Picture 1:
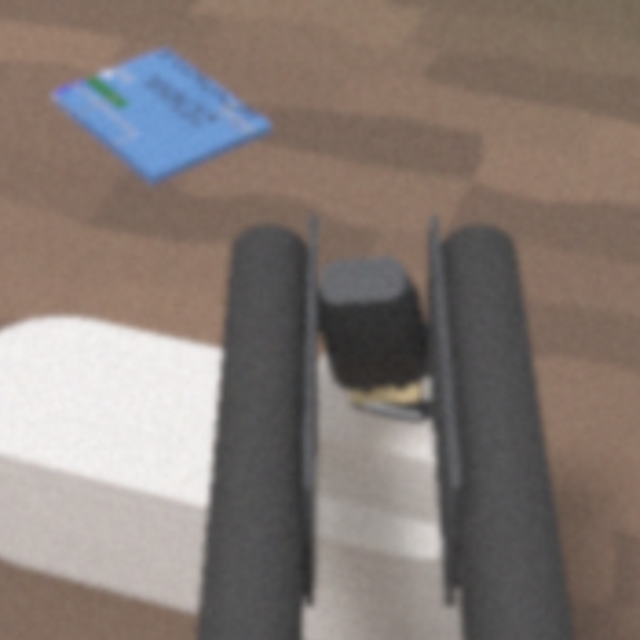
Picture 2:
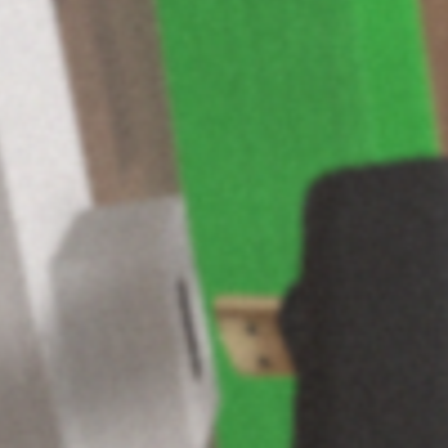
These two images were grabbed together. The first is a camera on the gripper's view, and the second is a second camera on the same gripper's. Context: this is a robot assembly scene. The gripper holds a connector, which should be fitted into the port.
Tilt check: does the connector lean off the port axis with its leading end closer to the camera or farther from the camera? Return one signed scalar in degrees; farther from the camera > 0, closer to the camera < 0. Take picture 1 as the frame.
21.2

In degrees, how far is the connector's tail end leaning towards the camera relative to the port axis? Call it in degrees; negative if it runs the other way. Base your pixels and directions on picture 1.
21.2

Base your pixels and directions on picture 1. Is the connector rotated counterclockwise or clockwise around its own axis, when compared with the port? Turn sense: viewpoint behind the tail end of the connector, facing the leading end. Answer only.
counterclockwise

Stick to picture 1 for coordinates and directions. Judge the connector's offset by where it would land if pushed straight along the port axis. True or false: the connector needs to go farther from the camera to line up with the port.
True

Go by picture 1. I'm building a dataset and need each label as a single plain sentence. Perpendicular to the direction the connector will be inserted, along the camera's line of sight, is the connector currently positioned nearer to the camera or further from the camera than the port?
It is positioned nearer to the camera.
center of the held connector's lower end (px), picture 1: (386, 393)
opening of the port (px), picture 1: (391, 404)
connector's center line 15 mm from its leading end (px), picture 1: (373, 328)
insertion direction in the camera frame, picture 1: [0.00, 0.86, 0.51]
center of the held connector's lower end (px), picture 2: (229, 335)
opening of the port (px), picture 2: (189, 328)
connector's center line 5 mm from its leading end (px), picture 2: (280, 336)
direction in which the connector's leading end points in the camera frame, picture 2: [-0.89, 0.05, 0.44]
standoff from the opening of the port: 3.9 mm
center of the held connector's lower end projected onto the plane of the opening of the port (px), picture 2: (185, 340)
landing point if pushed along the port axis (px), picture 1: (386, 419)

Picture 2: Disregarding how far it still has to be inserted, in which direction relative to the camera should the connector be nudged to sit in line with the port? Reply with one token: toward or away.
away

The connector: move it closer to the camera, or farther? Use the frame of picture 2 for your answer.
Farther
